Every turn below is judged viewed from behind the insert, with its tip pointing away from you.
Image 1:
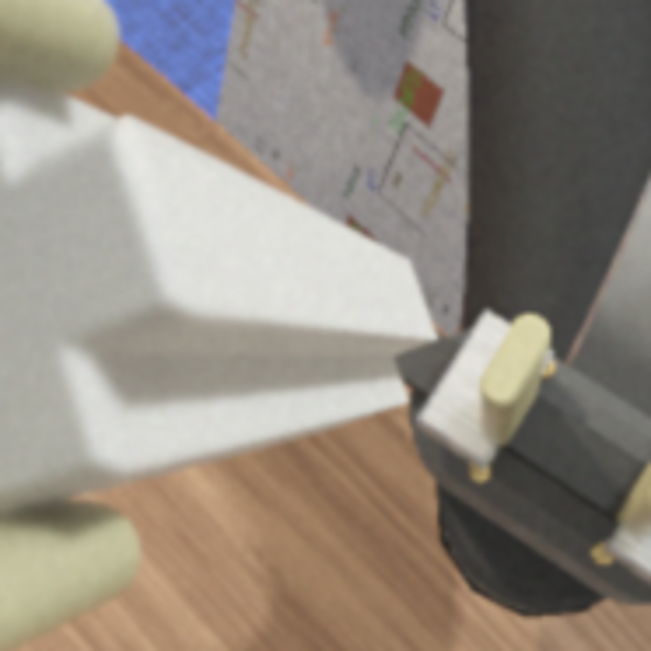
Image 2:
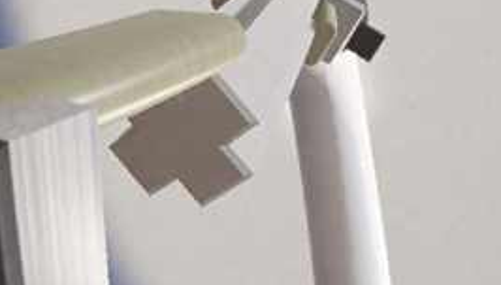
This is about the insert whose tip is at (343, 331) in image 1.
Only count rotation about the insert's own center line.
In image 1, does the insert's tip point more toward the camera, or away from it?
Away

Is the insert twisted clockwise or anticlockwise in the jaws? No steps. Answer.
Anticlockwise
